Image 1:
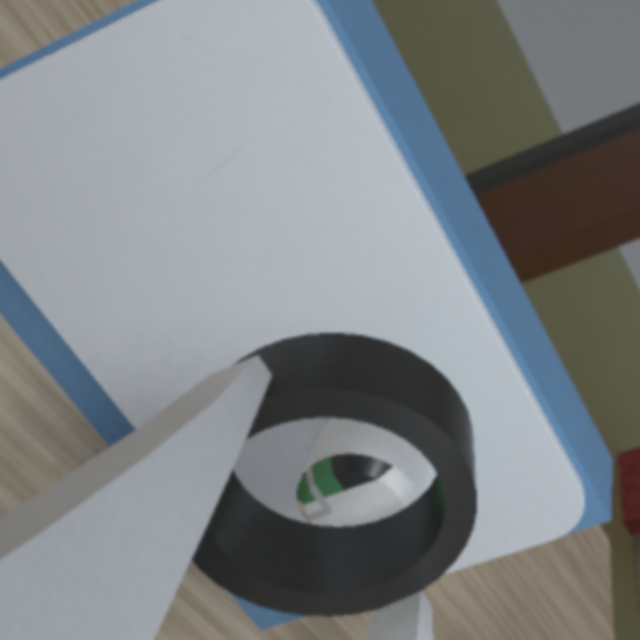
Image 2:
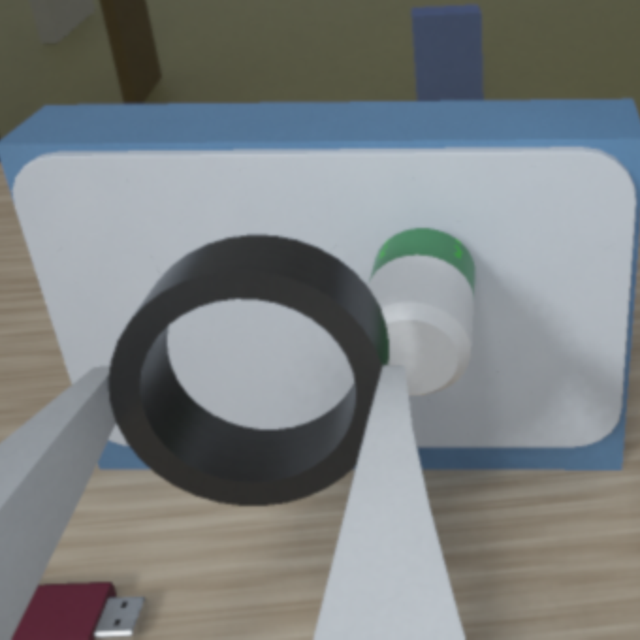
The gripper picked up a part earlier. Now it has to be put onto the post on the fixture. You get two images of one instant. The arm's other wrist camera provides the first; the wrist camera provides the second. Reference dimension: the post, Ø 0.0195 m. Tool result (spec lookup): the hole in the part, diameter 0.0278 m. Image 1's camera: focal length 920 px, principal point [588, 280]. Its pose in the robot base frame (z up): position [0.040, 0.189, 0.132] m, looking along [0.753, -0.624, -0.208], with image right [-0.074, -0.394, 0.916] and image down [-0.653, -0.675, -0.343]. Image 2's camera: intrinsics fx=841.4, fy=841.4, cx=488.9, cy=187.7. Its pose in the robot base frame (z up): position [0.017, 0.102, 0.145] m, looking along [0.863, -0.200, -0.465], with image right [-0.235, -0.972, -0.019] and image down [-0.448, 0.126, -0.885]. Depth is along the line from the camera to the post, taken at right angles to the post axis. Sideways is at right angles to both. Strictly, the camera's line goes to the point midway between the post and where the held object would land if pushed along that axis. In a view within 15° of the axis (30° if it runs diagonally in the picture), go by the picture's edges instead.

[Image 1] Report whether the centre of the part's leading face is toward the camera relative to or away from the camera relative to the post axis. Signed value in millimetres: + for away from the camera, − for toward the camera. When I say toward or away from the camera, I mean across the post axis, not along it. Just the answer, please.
-21.8
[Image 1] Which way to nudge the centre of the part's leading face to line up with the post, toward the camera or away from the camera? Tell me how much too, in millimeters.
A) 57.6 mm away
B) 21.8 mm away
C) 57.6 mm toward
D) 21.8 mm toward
B
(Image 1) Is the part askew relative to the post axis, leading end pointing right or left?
left
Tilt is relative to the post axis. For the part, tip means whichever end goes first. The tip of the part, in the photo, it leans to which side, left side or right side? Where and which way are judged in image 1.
left
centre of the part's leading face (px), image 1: [337, 446]
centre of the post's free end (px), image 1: [355, 512]
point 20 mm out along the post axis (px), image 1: [318, 612]
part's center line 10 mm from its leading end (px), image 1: [330, 498]
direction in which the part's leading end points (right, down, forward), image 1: [-0.14, -0.48, 0.87]
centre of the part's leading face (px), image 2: [265, 347]
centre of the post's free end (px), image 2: [410, 357]
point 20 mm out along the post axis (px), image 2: [396, 447]
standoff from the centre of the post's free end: 12.5 mm
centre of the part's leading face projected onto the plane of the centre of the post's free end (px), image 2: [286, 297]
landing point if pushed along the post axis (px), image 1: [361, 392]
